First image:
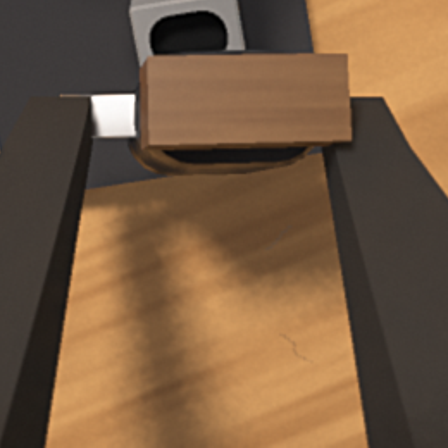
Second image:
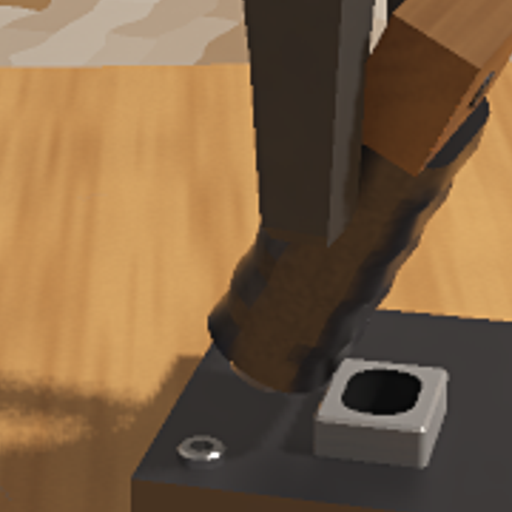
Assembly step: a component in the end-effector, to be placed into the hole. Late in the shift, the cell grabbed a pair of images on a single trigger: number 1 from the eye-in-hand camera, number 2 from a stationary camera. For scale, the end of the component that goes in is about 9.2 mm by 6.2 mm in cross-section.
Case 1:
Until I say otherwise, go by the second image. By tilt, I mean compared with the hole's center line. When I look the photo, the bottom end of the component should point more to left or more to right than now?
right
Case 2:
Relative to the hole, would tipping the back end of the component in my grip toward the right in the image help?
No
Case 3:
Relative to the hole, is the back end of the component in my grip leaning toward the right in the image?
Yes
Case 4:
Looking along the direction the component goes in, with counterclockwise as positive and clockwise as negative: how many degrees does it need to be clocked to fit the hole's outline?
10°
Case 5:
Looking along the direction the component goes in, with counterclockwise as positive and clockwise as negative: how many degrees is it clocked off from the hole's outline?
-10°
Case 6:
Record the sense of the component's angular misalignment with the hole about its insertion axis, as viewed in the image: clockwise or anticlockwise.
clockwise
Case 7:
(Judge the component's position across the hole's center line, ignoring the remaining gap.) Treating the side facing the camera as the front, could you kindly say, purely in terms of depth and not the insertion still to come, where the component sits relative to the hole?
Behind it
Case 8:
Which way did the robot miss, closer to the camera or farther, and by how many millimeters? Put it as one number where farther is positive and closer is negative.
+2.5 mm
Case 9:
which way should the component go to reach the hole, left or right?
right
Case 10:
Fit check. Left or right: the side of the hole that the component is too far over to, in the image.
Left
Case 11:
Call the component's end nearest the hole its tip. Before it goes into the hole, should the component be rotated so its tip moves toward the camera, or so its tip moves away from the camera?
It should be rotated so its tip moves toward the camera.
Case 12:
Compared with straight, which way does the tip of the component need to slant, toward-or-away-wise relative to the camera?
Toward the camera
